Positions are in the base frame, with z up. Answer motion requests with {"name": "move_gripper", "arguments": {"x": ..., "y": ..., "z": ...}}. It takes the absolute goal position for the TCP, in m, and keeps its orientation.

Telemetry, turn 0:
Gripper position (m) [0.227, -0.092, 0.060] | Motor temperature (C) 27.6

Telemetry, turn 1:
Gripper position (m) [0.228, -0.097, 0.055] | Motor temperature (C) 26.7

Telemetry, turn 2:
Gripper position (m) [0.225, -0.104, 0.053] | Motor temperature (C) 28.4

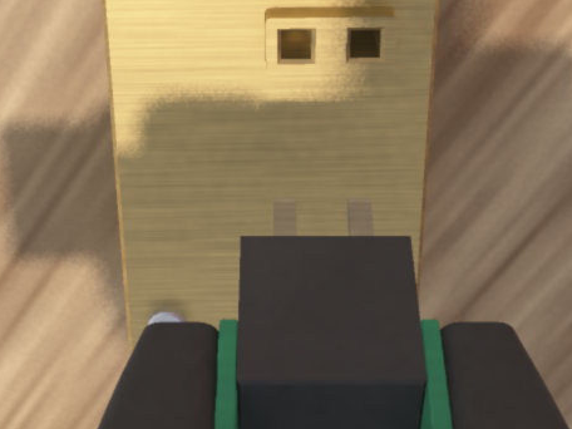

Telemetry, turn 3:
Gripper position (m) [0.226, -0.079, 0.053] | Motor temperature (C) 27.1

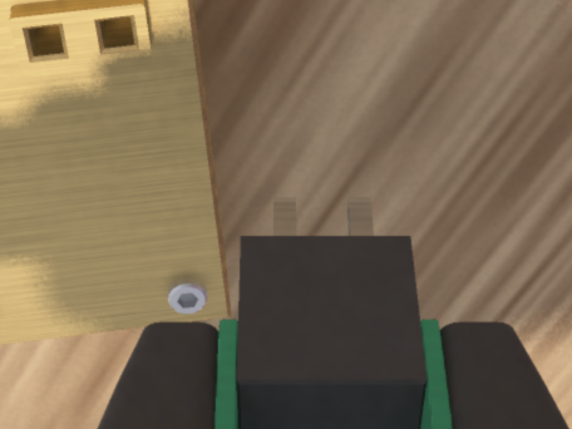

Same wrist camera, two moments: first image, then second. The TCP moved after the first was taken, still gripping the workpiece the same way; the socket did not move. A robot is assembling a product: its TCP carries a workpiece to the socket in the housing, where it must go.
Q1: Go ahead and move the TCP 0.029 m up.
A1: {"name": "move_gripper", "arguments": {"x": 0.226, "y": -0.079, "z": 0.082}}
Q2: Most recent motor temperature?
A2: 27.1 C
